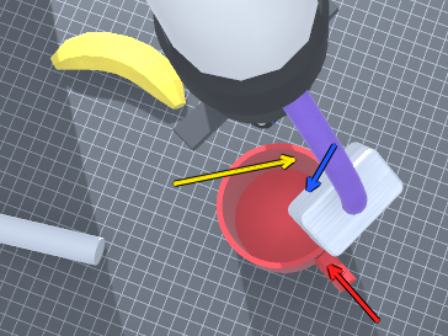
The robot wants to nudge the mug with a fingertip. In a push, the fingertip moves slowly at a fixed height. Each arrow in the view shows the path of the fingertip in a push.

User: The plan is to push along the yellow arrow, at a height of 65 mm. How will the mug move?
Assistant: It slides, and turns clockwise by about 40° (seen from above).
